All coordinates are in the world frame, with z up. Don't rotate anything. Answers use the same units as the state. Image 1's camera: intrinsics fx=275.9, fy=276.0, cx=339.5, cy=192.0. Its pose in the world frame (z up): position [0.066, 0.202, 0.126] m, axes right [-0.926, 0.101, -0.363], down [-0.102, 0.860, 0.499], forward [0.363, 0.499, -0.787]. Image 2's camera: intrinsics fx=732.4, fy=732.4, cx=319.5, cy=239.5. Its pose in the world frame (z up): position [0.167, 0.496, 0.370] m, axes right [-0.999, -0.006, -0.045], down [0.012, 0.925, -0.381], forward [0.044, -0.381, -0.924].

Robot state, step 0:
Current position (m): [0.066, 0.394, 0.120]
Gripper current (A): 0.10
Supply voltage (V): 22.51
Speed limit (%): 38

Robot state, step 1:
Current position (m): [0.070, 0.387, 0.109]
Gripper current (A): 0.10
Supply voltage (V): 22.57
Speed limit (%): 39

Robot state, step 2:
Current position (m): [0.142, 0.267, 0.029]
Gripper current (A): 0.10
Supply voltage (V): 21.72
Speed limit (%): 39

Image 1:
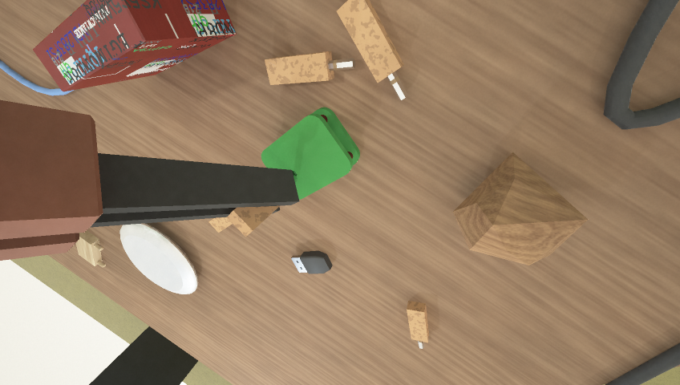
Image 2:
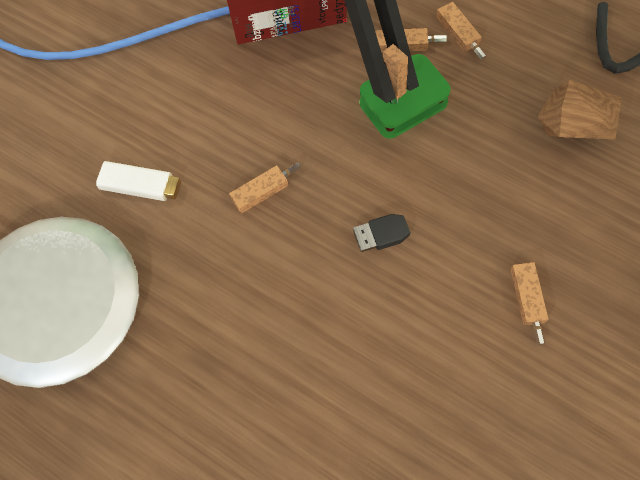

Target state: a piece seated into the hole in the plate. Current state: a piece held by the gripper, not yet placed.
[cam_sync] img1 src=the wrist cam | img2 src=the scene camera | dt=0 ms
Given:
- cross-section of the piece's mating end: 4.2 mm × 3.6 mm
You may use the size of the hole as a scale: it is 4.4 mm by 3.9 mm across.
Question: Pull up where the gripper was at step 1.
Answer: [0.070, 0.387, 0.109]
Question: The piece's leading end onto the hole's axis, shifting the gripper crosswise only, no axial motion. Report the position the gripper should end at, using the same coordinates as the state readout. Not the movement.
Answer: [0.143, 0.265, 0.029]
